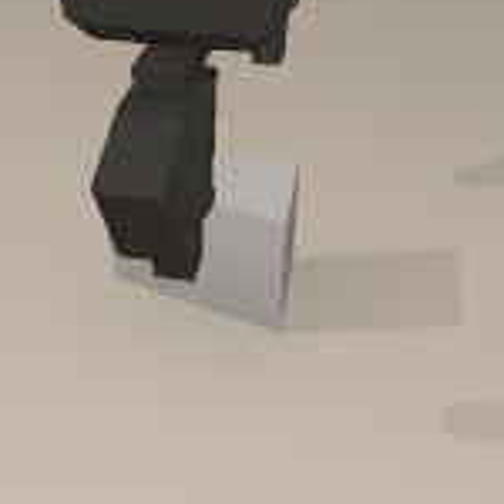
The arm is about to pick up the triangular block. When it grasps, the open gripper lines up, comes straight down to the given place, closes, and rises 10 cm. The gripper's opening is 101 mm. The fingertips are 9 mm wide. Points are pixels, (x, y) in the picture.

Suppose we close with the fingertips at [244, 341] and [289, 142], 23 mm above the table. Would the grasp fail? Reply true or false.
false
